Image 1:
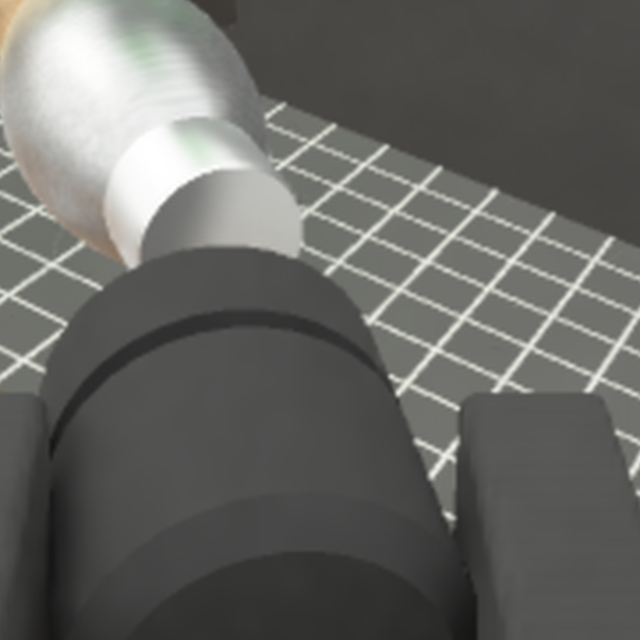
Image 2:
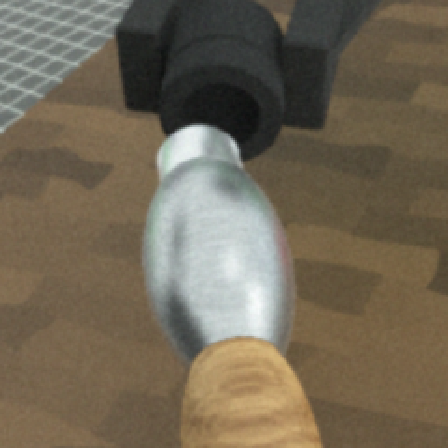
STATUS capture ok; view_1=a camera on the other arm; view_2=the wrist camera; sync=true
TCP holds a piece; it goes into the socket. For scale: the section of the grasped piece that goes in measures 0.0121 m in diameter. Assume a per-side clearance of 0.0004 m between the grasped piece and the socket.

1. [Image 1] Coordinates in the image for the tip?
(222, 246)
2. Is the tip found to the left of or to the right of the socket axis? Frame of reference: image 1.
Right
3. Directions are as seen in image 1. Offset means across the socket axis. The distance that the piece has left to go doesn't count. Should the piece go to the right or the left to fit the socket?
It should go to the left.
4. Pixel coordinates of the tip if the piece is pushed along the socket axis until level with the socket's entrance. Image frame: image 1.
(252, 358)
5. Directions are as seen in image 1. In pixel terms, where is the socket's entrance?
(211, 393)
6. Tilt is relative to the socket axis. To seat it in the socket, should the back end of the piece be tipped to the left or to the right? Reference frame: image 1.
right
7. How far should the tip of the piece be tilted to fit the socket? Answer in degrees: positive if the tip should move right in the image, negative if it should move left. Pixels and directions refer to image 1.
-11°
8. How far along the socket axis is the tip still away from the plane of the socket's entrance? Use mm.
13 mm
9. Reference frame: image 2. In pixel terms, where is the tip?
(197, 156)
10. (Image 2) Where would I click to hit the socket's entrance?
(220, 117)
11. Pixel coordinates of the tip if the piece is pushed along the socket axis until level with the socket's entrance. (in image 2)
(204, 106)
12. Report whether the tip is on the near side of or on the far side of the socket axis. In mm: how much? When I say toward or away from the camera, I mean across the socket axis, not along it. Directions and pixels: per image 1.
2 mm to the near side
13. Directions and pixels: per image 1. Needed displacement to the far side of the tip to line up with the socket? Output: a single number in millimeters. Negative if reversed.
+2
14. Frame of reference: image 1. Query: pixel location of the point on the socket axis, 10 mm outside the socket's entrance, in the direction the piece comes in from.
(190, 302)
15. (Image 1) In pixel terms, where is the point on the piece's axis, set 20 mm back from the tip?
(137, 122)
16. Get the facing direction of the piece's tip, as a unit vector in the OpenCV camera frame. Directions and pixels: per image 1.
[0.35, 0.29, -0.89]
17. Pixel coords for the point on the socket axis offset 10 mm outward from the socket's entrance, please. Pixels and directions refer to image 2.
(216, 155)
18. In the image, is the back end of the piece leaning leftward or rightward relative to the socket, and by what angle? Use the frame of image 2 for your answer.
Rightward, 11°
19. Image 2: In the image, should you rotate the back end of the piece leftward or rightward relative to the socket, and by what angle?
Leftward, 11°
